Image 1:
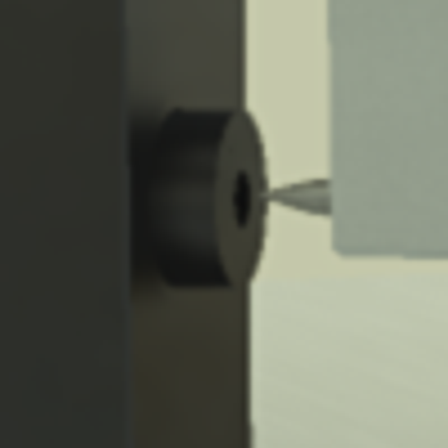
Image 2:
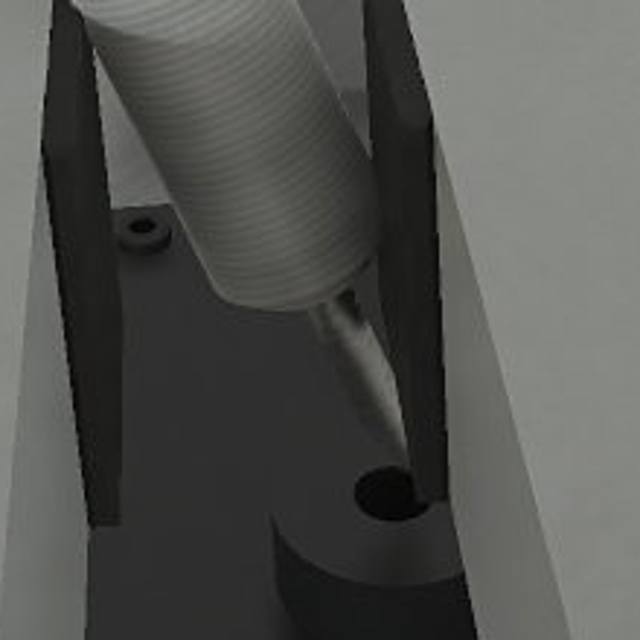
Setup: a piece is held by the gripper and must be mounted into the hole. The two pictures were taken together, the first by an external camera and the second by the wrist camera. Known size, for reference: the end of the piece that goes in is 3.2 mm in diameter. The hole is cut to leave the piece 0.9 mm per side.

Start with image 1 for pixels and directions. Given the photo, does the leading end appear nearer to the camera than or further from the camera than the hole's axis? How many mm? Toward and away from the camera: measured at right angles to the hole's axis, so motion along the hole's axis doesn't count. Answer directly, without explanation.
nearer, 1.2 mm
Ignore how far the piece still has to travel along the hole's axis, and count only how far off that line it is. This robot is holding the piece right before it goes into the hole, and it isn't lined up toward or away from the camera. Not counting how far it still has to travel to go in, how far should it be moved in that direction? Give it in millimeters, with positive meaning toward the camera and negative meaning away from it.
-1.2 mm
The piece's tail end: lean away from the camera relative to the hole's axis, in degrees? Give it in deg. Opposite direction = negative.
19.3
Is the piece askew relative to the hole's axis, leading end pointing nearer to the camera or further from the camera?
nearer
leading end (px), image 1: (260, 195)
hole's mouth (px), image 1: (242, 199)
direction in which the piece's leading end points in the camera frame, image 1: [-1.00, -0.04, -0.01]
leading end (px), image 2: (411, 471)
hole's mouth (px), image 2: (393, 493)
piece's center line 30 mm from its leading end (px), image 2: (217, 70)
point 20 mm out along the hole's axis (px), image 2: (378, 222)
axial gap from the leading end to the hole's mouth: 2.0 mm
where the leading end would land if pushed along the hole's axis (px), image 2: (412, 497)
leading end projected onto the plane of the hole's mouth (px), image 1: (238, 194)
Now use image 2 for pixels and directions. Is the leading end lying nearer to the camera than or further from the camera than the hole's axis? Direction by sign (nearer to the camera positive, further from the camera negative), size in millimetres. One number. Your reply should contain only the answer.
0.4
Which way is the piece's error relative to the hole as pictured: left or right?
Right
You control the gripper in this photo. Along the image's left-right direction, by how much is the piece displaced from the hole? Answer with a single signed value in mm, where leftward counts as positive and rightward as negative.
-1.2 mm
